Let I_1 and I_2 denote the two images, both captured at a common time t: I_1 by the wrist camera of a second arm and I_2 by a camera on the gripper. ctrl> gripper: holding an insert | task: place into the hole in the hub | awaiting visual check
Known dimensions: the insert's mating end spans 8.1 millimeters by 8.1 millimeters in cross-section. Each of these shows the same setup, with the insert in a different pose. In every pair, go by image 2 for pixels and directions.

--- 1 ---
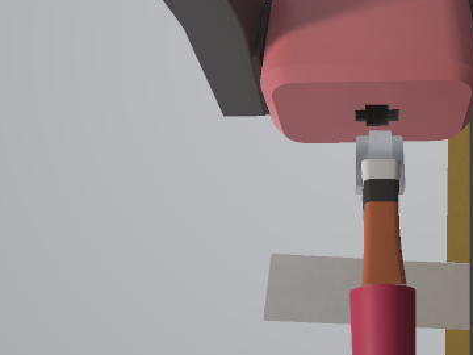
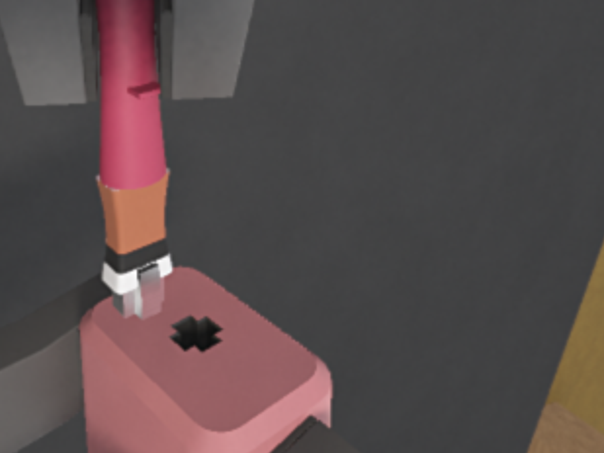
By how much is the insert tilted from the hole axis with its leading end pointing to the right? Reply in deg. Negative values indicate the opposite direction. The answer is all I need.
0
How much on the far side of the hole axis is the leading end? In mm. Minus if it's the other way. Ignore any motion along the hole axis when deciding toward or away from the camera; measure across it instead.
-7.3
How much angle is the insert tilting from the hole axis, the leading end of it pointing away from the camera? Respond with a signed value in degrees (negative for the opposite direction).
0
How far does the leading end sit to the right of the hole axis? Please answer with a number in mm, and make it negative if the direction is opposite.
-9.9
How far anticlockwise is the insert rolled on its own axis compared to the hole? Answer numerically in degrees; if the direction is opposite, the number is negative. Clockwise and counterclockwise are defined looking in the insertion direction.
-3

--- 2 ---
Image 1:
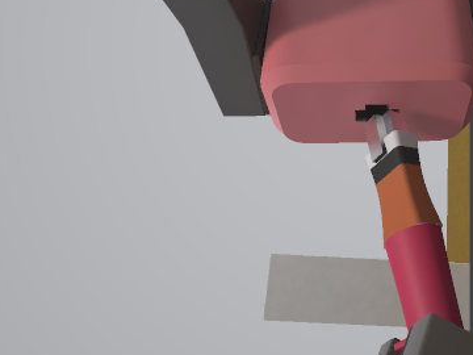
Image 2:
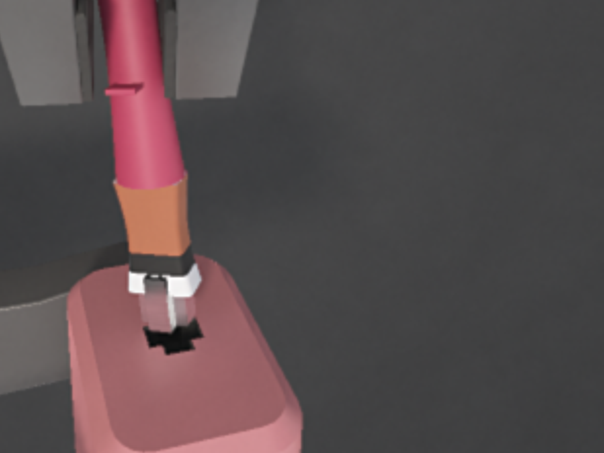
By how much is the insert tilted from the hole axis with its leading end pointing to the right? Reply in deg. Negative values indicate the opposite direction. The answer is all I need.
6
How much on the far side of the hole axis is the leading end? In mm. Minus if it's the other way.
1.4
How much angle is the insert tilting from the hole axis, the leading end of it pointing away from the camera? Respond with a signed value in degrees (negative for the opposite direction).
-9
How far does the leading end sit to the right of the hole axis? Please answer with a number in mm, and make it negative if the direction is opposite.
-0.6
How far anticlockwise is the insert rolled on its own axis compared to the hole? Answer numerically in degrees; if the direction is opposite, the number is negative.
-35

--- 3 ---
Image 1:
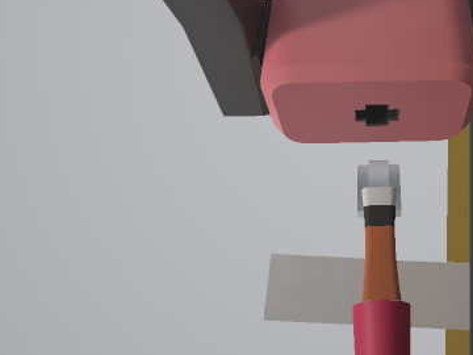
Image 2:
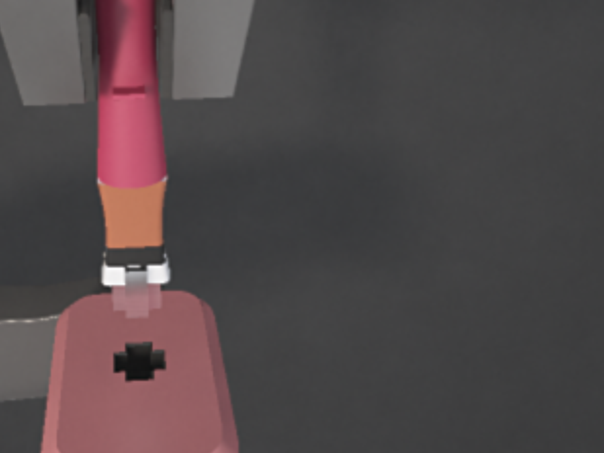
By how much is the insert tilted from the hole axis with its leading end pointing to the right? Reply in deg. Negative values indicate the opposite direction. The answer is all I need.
0
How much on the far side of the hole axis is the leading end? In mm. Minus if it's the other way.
0.0
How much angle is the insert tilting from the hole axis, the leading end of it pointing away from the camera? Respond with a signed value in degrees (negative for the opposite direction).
0
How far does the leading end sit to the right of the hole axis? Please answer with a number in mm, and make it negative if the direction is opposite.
0.0
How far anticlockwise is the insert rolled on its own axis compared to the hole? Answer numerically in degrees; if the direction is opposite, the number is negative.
0

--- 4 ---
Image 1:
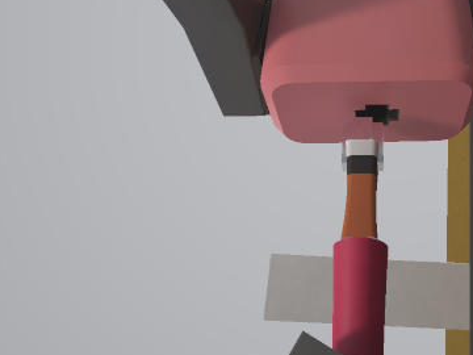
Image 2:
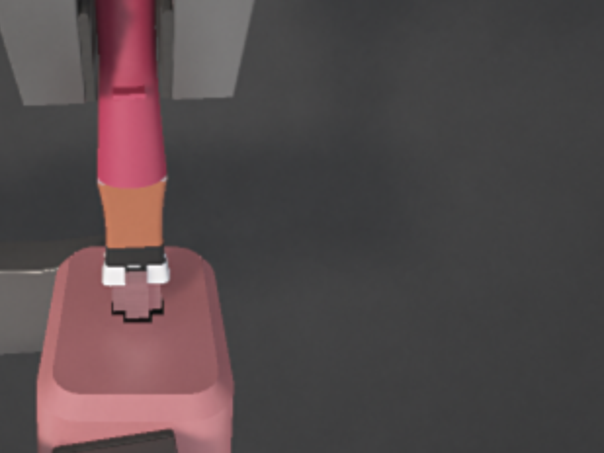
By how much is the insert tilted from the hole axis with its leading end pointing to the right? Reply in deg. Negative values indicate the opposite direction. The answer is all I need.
3
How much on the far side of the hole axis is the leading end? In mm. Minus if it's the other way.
-2.8
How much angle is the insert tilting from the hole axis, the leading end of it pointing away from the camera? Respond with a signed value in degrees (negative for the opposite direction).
2
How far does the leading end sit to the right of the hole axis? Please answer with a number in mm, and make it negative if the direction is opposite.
-0.2
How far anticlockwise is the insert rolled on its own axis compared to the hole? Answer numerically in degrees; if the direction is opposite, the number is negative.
1

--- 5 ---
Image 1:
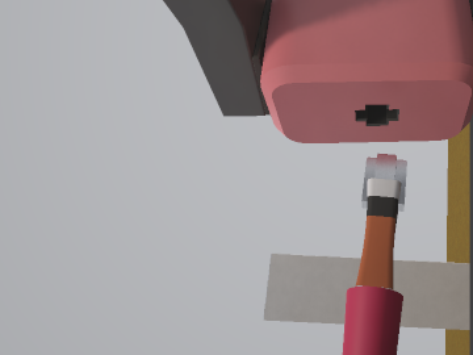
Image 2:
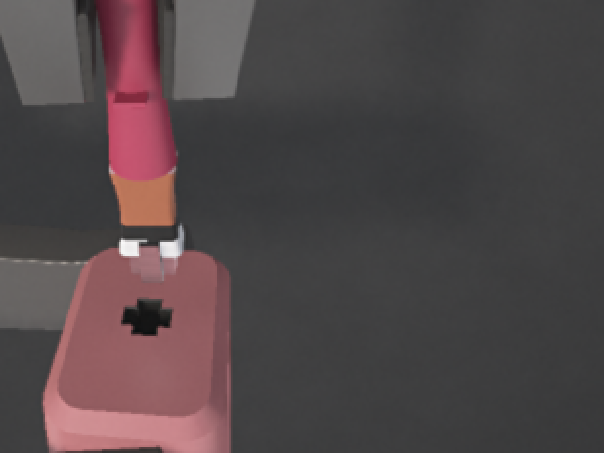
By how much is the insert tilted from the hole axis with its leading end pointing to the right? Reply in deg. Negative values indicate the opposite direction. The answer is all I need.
3
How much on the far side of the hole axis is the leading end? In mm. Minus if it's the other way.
1.5
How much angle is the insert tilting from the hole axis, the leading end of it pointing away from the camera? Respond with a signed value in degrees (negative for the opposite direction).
6
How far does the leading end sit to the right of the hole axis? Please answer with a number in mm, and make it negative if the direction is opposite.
1.8
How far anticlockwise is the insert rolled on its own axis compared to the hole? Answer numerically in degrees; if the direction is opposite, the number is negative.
1

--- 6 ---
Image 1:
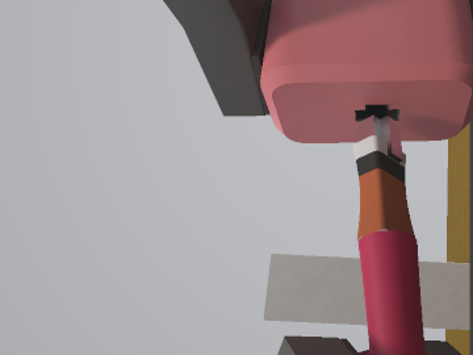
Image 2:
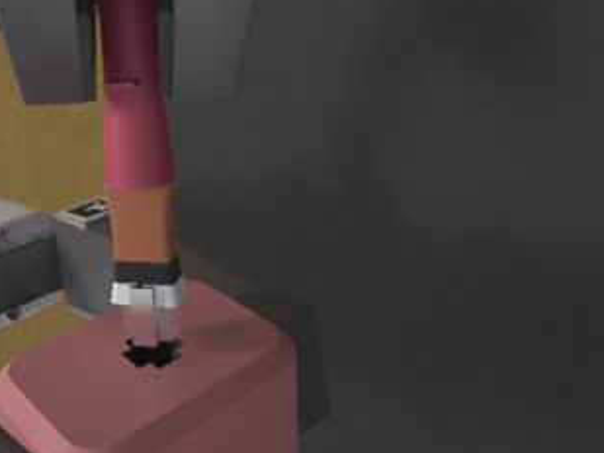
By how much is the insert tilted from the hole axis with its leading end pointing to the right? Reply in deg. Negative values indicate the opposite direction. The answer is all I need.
1
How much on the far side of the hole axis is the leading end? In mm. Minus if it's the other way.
0.0
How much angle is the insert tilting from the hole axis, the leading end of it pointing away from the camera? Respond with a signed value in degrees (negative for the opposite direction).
-7
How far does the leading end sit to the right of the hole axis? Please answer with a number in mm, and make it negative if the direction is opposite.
0.0
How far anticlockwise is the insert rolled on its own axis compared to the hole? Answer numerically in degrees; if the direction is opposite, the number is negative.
36
